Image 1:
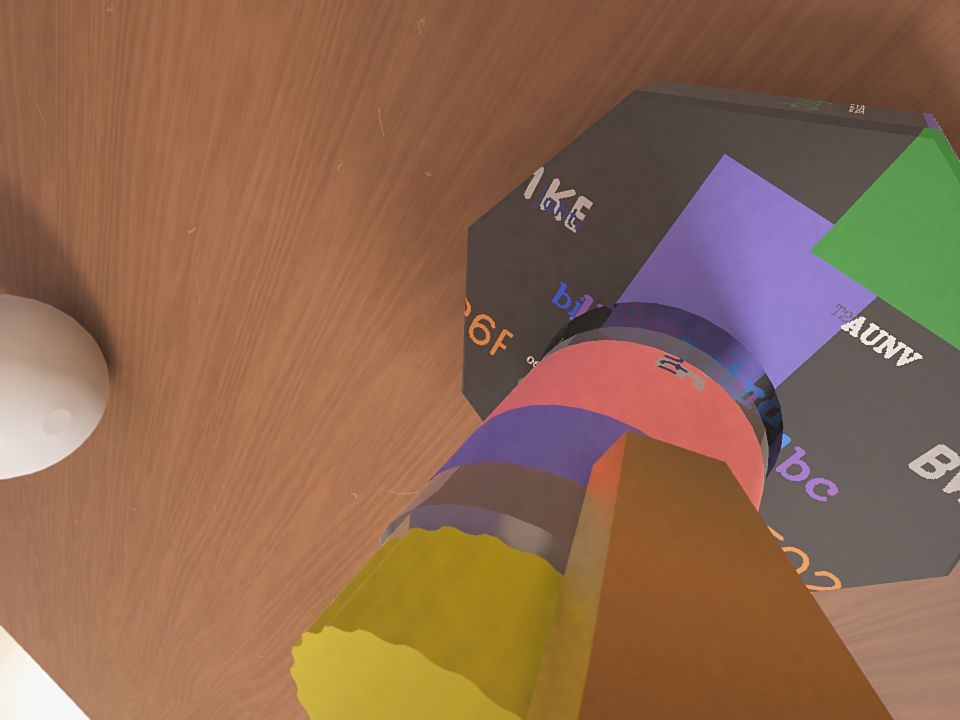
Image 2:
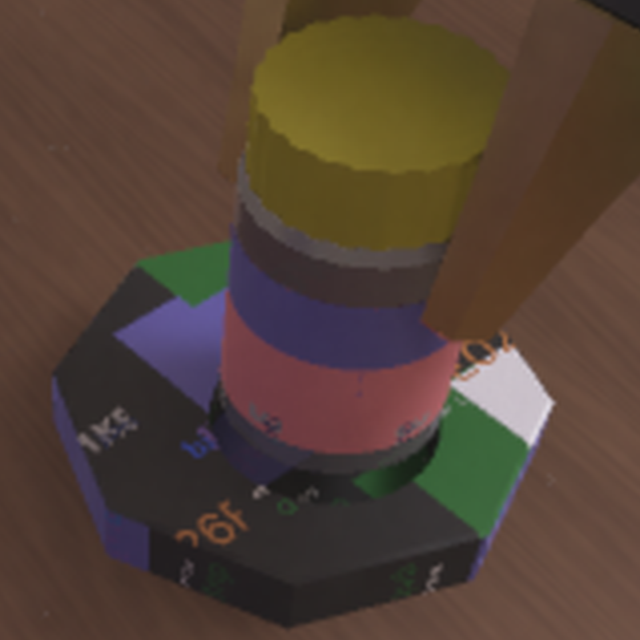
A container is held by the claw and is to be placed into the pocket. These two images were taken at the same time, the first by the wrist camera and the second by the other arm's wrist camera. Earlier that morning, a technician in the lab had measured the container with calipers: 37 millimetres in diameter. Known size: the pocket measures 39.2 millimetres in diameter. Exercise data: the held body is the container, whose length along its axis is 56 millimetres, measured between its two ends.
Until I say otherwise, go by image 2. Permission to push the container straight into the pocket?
Yes. It's lined up and straight, so push it straight in.
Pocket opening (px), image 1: (646, 415)
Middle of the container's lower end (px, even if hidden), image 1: (639, 430)
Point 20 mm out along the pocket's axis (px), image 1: (604, 492)
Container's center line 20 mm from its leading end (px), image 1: (593, 512)
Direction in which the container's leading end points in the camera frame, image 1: [0.49, -0.45, 0.74]
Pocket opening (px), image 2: (324, 416)
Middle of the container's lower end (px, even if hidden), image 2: (328, 398)
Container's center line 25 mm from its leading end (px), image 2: (350, 278)
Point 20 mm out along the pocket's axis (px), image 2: (341, 324)
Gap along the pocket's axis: 4.1 mm
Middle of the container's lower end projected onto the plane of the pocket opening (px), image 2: (325, 416)
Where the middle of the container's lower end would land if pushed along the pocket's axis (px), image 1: (646, 416)
